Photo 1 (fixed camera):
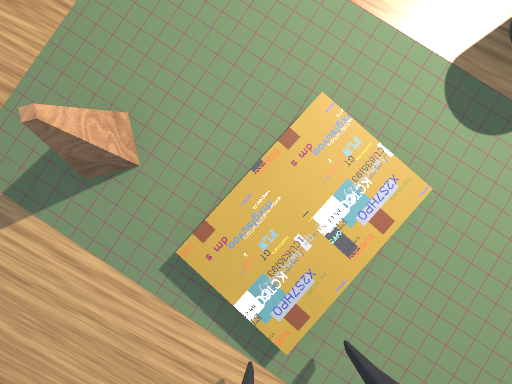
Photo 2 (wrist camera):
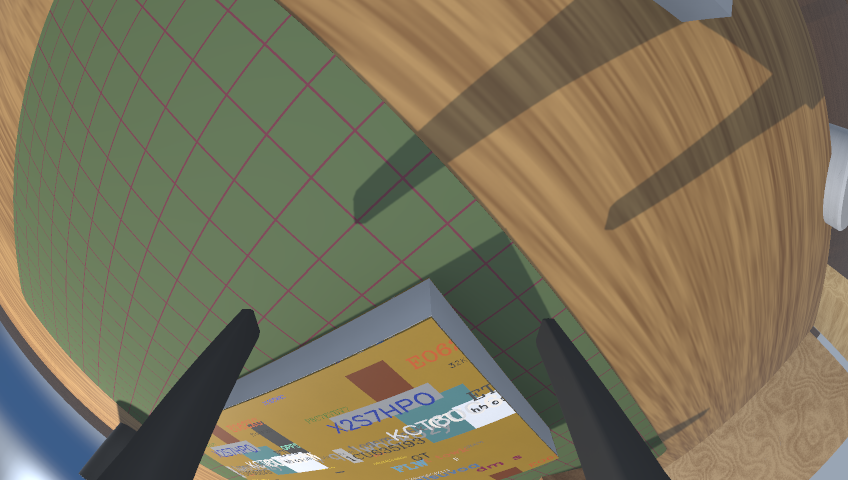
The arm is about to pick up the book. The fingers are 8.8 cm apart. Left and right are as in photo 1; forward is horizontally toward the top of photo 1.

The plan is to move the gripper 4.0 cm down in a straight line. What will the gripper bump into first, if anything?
The table
